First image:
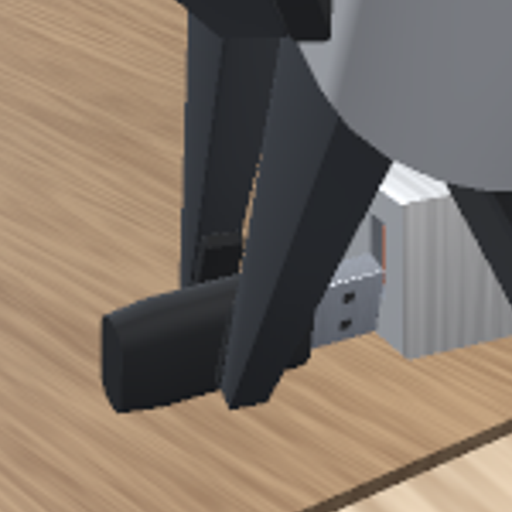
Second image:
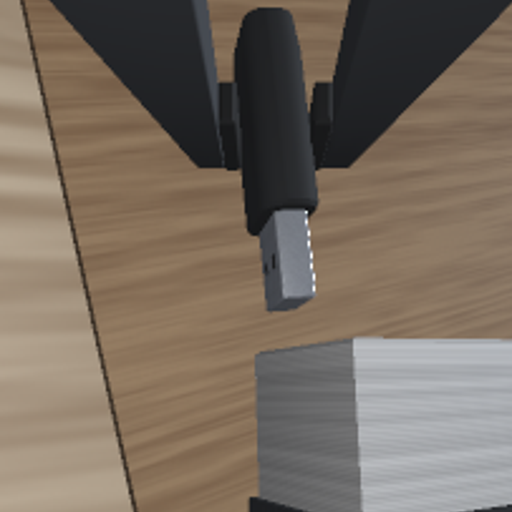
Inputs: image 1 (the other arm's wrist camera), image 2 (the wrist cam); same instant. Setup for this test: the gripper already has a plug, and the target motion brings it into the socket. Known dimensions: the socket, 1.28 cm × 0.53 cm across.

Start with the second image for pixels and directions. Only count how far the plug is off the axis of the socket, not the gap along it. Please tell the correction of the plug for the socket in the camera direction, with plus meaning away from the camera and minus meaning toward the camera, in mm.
+4.7 mm
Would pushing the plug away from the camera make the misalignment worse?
No
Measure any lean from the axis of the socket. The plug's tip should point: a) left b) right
a
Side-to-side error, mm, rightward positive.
-9.0 mm
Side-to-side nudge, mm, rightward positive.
9.0 mm
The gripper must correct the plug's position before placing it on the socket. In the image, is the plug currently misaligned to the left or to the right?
To the left
